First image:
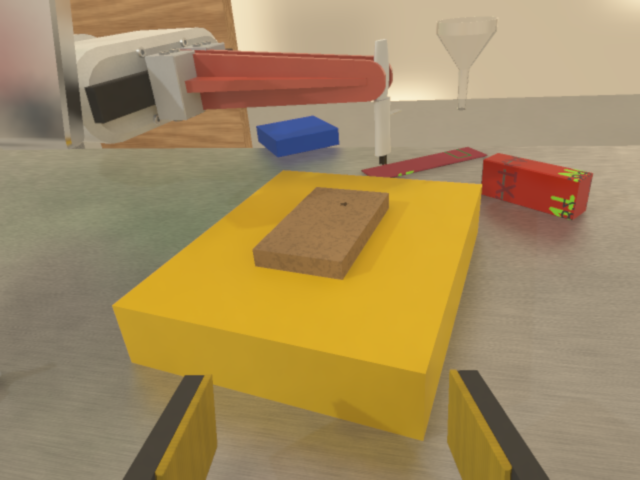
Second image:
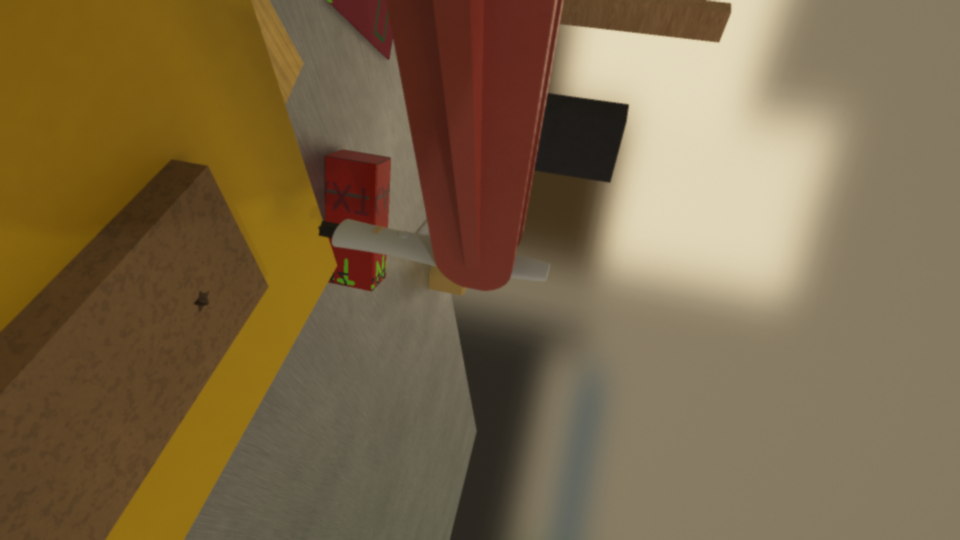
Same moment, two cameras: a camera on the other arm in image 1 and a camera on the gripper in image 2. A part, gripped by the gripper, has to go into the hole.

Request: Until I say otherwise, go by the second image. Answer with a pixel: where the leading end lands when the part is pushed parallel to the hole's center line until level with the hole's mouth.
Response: (290, 222)
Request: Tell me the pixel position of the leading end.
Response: (321, 228)
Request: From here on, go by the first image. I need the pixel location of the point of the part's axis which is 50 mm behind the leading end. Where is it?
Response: (381, 52)
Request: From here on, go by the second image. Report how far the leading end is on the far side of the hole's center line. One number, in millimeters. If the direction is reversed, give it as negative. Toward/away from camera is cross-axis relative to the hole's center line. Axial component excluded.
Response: +25.2
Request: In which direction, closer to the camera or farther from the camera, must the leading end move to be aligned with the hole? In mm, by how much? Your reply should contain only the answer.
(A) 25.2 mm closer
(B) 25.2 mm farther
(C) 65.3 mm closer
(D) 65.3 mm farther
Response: A
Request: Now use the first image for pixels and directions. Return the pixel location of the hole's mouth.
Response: (344, 204)
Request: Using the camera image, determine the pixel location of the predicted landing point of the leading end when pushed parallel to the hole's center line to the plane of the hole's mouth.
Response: (383, 179)
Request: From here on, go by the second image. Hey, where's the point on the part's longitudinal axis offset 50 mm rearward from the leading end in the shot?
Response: (526, 268)
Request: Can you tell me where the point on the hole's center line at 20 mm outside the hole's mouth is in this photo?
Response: (297, 321)
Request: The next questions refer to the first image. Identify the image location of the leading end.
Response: (383, 164)
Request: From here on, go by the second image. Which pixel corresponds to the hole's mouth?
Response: (202, 300)
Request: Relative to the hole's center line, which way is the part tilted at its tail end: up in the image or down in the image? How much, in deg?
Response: Down, 0.1 degrees
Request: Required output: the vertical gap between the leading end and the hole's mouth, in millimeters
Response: 8.1 mm
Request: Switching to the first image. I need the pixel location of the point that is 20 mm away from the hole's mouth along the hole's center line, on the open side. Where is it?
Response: (341, 160)
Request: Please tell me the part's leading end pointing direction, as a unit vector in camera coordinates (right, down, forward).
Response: [0.08, 0.88, 0.47]
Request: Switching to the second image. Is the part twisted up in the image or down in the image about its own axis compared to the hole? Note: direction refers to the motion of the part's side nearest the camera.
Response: Up
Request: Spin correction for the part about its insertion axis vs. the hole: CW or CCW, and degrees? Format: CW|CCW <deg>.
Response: CCW 20.6
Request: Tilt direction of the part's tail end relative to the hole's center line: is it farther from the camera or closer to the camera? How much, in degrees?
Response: 0.0 degrees
